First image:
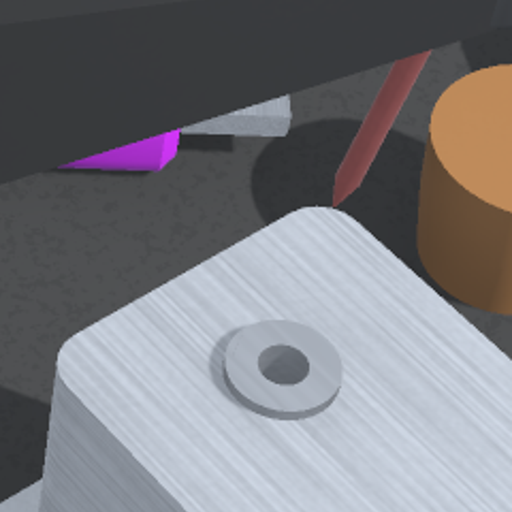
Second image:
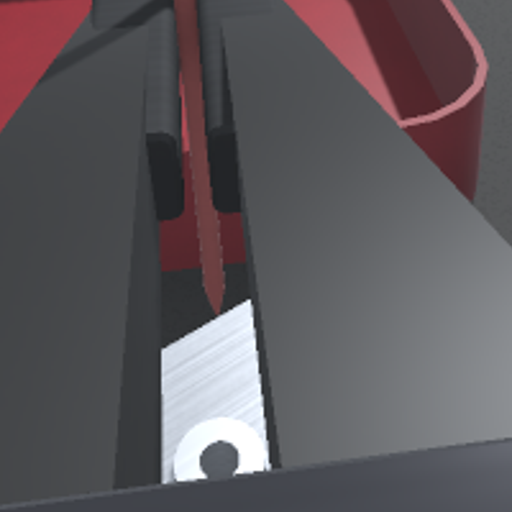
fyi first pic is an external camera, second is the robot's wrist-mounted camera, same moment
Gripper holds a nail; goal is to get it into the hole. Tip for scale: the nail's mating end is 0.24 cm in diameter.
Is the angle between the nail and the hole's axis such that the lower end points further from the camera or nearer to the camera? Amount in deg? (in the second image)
nearer, 11.6°

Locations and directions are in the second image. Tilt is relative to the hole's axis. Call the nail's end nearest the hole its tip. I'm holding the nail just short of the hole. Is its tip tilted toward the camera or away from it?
Toward the camera.

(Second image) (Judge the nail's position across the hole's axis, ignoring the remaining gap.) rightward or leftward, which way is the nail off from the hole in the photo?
rightward

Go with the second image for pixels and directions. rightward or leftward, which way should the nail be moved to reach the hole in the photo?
leftward

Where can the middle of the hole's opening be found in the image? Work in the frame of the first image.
[283, 364]

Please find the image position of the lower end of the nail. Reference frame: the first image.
[334, 205]

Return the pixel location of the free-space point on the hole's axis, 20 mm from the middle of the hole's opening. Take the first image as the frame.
[313, 238]

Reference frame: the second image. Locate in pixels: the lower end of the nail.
[217, 314]

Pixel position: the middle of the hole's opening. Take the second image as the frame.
[219, 459]

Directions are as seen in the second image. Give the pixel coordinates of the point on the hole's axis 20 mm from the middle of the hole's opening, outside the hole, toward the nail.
[207, 357]

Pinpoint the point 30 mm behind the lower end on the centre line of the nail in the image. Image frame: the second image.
[193, 82]

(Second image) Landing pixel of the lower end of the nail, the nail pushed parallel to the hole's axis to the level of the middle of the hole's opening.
[232, 455]

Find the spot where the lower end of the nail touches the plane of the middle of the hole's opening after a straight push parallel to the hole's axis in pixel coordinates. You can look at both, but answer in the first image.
[291, 377]

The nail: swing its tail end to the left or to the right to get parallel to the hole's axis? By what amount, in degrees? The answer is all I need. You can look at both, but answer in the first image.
left, 10.5°

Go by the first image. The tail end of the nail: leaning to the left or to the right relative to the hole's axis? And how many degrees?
right, 10.5°
